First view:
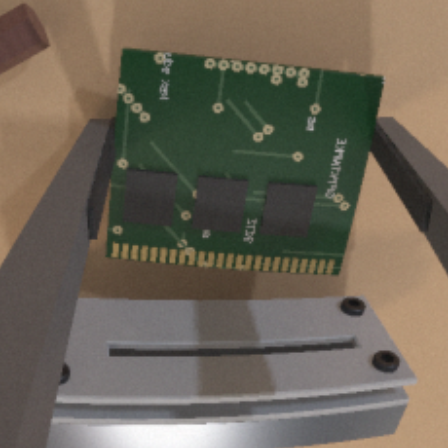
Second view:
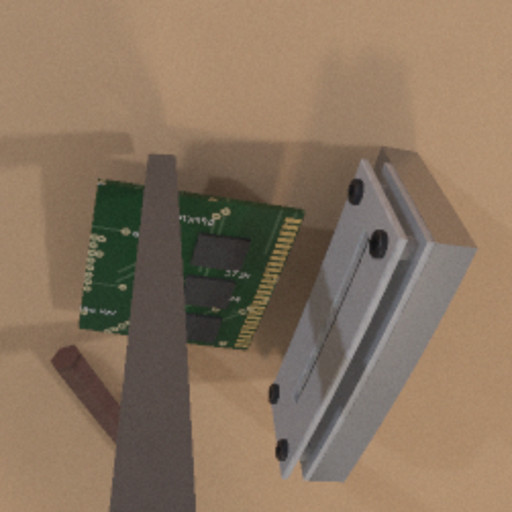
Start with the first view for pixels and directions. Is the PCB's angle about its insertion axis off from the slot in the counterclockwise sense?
No.

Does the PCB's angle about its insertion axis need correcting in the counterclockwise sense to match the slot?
Yes.

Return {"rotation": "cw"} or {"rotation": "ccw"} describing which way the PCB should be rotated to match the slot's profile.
{"rotation": "ccw"}

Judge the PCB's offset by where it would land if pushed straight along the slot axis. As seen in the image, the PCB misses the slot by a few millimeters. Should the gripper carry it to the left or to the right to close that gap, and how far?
To the right, 6.3 mm

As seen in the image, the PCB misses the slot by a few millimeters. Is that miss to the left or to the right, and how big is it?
To the left, 6.3 mm

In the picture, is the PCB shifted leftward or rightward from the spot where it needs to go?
It's shifted leftward.

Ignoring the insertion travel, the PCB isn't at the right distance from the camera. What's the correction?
Bring it closer to the camera.

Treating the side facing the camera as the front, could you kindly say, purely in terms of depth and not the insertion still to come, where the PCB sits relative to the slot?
Behind it
